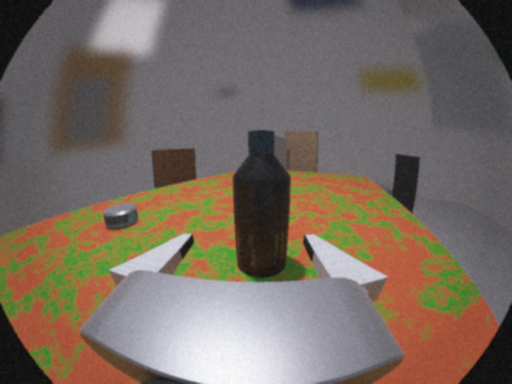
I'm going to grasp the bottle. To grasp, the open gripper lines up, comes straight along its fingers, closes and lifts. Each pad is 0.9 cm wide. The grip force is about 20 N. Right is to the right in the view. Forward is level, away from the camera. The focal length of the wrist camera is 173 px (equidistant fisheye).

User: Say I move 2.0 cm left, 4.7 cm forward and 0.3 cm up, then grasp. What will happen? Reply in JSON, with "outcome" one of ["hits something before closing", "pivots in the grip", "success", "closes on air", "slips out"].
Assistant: {"outcome": "hits something before closing"}

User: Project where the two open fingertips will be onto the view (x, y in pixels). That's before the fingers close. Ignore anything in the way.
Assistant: (191, 215) and (274, 216)

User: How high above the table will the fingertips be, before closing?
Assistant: 6.8 cm

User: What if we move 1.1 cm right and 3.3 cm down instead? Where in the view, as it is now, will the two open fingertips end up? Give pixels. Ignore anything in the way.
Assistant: (210, 269) and (310, 268)

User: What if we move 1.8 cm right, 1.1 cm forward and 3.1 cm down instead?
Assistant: (219, 260) and (314, 259)

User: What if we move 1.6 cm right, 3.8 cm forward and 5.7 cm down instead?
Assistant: (224, 265) and (303, 264)

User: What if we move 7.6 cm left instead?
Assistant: (129, 231) and (213, 240)
